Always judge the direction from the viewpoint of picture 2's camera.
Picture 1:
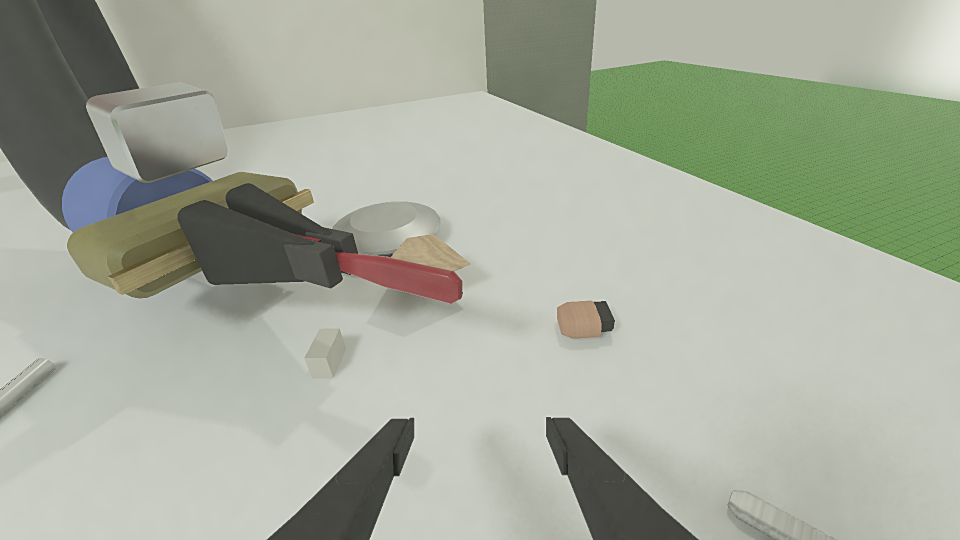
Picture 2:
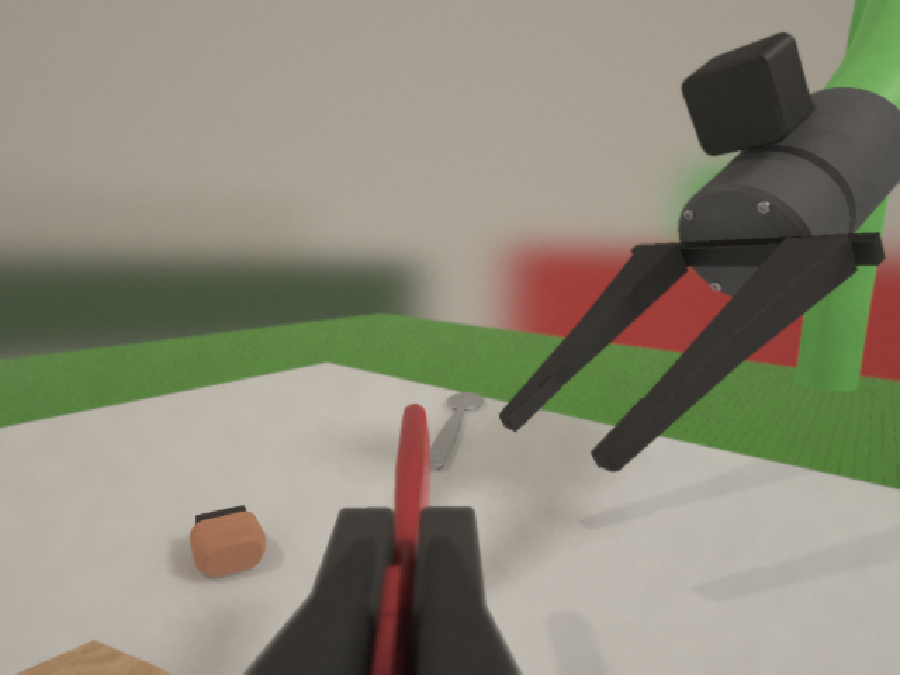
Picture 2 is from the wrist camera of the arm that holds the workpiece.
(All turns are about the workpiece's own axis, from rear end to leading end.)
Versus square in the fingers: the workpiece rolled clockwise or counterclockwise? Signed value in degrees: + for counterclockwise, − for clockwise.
7

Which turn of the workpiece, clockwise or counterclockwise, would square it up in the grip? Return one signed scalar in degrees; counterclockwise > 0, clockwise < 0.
-7
